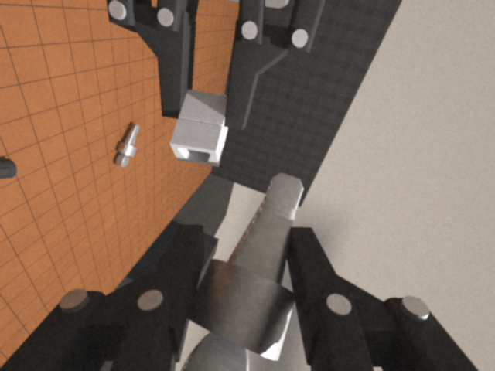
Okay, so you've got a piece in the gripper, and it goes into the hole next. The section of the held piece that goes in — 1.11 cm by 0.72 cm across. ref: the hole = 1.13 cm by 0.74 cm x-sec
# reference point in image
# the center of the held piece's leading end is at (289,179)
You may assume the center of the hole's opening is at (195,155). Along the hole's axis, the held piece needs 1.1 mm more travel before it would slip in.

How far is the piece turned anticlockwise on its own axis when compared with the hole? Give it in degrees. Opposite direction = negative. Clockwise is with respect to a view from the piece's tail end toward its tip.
2
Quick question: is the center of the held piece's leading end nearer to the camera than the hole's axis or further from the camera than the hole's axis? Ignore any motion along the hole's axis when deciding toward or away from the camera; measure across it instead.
Further
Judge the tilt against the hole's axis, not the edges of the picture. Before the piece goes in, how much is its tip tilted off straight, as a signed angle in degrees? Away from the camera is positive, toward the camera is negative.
+4°
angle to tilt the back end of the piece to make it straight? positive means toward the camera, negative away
-4°
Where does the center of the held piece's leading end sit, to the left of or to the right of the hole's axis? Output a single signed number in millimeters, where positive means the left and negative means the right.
-33.9
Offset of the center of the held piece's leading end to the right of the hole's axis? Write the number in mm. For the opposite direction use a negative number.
33.9
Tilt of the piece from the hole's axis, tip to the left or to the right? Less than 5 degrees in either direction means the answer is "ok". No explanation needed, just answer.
Right
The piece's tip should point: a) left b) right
a
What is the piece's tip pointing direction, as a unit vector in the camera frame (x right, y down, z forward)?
[0.38, -0.82, 0.44]
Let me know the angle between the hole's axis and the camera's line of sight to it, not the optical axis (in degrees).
64 degrees
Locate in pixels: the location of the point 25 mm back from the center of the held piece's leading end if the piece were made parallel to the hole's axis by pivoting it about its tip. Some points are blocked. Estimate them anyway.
(281,249)
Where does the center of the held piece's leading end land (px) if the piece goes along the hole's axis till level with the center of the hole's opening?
(289,176)
